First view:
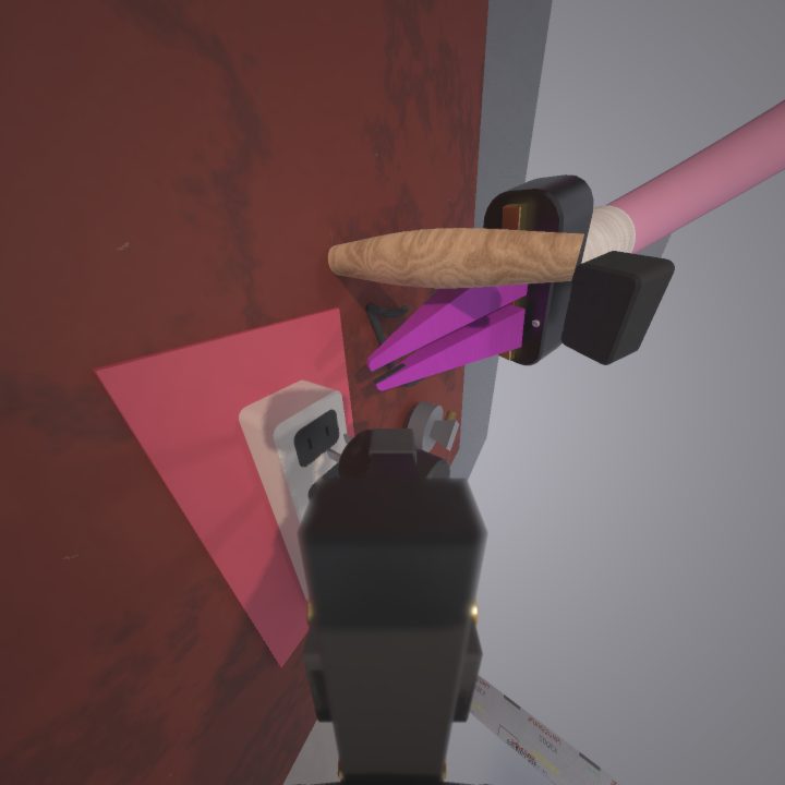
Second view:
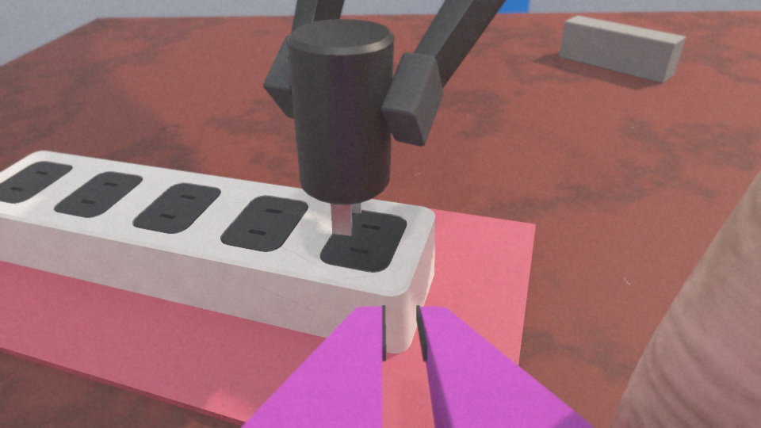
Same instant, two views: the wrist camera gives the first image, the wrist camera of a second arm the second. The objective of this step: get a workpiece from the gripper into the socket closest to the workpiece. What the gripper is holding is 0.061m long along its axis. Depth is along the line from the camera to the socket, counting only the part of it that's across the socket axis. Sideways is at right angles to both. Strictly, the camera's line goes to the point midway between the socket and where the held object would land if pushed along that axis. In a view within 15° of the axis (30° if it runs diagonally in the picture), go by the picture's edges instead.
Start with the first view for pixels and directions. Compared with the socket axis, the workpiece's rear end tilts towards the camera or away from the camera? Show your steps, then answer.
Tip at (336, 445)
20 mm back along its center line: (363, 458)
If it were straight, that would be at (365, 458)
The difference has a component of 1.6 px towards the camera
At about 0.97 px/mm, that's 1.6 / 0.97 = 1.6 mm
Its rear end leans asin(1.6 / 20) = 5° that way, so its tip points away from the camera
Answer: Towards
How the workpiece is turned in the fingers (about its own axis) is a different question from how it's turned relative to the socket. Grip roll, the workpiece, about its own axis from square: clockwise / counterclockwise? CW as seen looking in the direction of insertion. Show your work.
Across its tip, its midline runs from (327, 453) to (345, 437)
Square in the fingers, that would run from (326, 451) to (346, 439)
So it's rolled about 13° counterclockwise
Answer: Counterclockwise
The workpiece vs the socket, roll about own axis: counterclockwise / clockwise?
Counterclockwise
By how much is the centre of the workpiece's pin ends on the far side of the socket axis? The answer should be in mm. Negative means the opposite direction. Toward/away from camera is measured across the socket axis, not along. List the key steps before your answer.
The first view: tip at (336, 445), socket at (319, 437)
The second view: tip at (347, 222), socket at (364, 238)
Let g be the gap along the axis, d the offset away from the first view's camera, and s the offset downward in the first view
s ≈ -0.3 mm
In the first view it looks 10.5 mm out along the axis: 0.76 g + 0.65 d = 10.5
In the second view it looks -5.2 mm across the axis (right is positive): -0.96 d - 0.27 s = -5.2
Solving: g = 9.1 mm, d = 5.5 mm
Answer: 5.5
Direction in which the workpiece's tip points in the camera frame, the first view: [-0.80, -0.22, 0.56]
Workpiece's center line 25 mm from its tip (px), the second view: (345, 155)
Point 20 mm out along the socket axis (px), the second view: (359, 191)
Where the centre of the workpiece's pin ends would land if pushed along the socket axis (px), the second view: (350, 243)
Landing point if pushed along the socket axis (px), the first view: (325, 439)
